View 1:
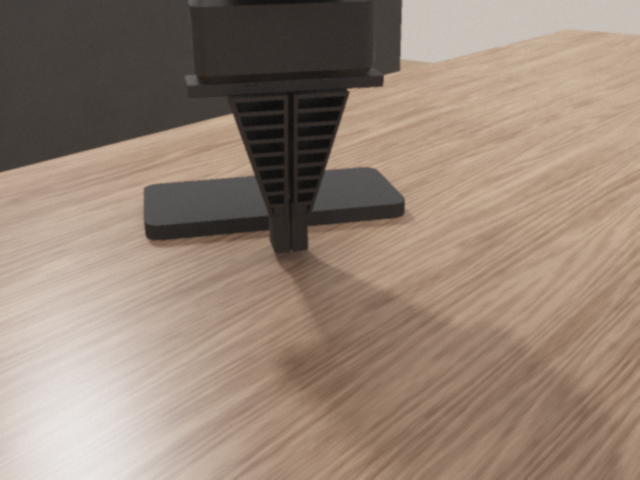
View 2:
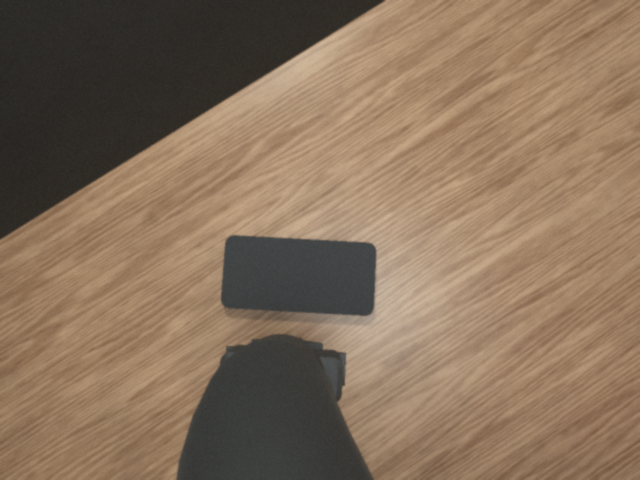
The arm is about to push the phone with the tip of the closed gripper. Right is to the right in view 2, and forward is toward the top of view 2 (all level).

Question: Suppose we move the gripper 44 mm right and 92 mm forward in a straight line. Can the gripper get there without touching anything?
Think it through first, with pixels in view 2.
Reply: Path of the gripper's tip: (293, 346) to (338, 250)
Height above the table: 4 mm to 4 mm
After 27 mm, a finger hits the phone at (298, 311).
Answer: No
